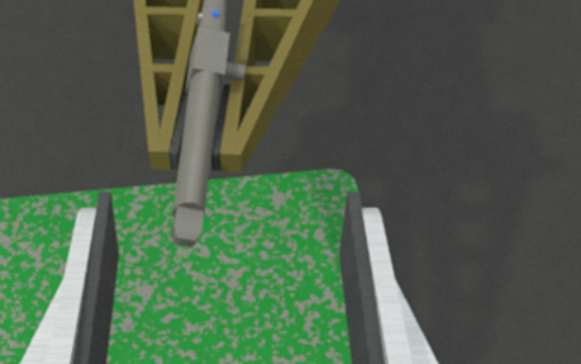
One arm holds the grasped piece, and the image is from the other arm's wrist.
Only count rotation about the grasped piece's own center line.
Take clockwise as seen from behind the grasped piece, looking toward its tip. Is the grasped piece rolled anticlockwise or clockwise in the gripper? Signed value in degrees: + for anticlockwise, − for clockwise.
17

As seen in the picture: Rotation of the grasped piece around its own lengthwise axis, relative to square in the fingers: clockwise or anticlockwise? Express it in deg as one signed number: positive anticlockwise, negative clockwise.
-17
